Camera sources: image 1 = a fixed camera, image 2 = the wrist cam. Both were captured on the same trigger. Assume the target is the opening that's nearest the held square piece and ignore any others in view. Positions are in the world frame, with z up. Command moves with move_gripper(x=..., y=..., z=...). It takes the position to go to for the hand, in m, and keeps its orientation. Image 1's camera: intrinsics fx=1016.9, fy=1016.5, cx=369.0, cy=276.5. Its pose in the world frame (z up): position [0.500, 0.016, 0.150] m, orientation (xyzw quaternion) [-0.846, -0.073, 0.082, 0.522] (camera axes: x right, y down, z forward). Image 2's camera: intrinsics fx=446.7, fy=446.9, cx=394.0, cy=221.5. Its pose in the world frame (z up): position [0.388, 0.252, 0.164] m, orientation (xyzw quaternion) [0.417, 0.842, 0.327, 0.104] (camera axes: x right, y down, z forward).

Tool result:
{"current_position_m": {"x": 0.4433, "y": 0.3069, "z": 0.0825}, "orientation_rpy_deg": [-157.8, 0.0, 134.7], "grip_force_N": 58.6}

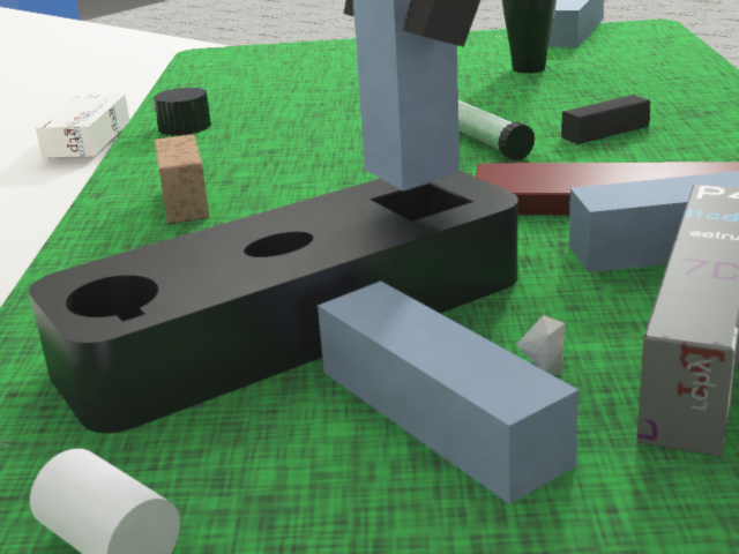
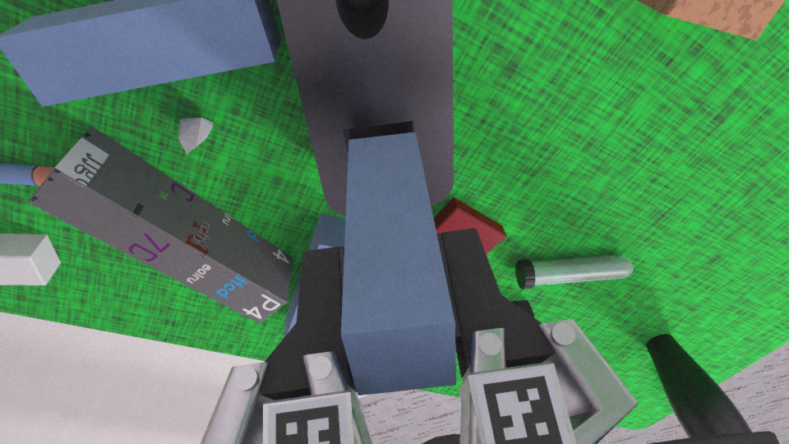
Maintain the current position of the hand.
move_gripper(x=0.4433, y=0.3069, z=0.0825)
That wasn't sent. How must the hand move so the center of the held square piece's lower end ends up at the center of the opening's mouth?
move_gripper(x=0.4457, y=0.3082, z=0.0721)
